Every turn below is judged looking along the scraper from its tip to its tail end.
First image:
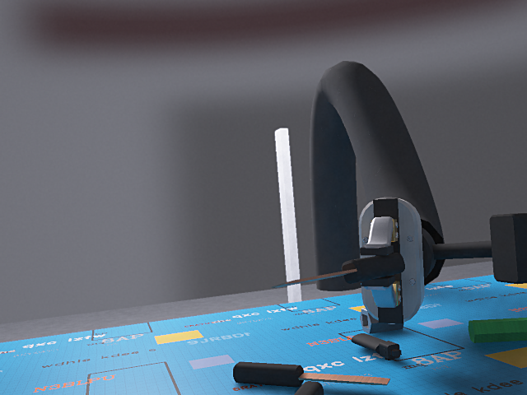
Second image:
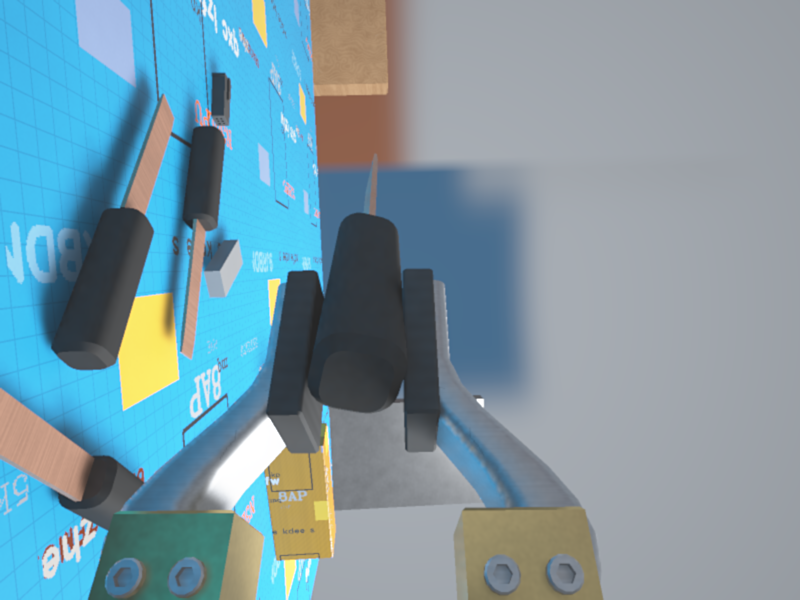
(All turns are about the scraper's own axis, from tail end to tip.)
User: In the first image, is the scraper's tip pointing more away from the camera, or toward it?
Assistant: toward
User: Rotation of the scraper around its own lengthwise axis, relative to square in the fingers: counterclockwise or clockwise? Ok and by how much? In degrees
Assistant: counterclockwise, 15°
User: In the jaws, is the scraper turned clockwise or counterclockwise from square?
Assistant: counterclockwise
